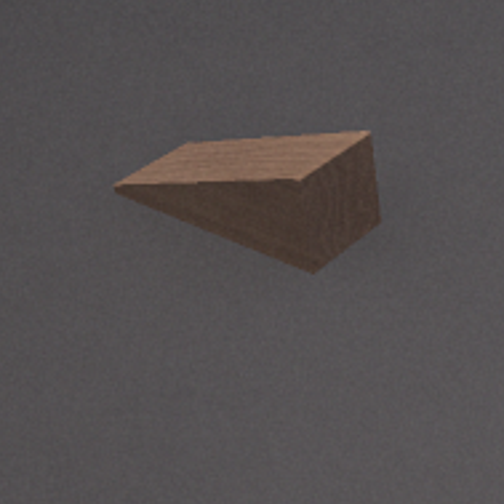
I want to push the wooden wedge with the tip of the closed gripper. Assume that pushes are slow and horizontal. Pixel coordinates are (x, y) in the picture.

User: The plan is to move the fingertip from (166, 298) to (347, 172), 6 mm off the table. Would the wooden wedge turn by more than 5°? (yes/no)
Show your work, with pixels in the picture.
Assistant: In the picture, it goes mostly right.
The center of mass is at (267, 188). Projected to the push's height, it's at (269, 199).
The push's line passes below the center of mass.
Pushing right, below the center of mass, turns it counterclockwise.
Answer: yes
